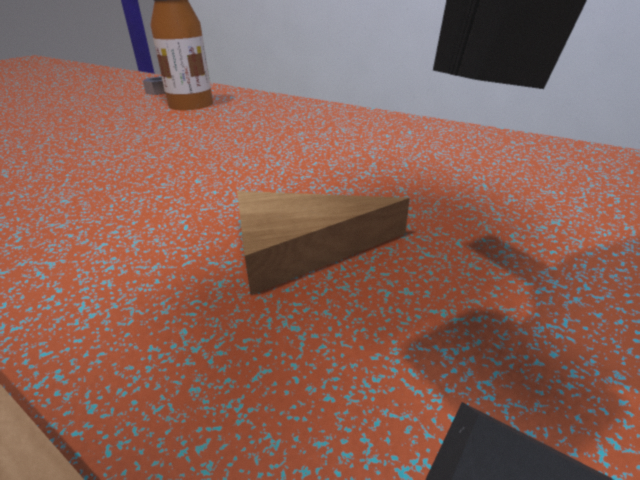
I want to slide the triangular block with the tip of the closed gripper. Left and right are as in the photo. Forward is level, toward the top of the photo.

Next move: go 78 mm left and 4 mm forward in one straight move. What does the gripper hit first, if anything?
Nothing
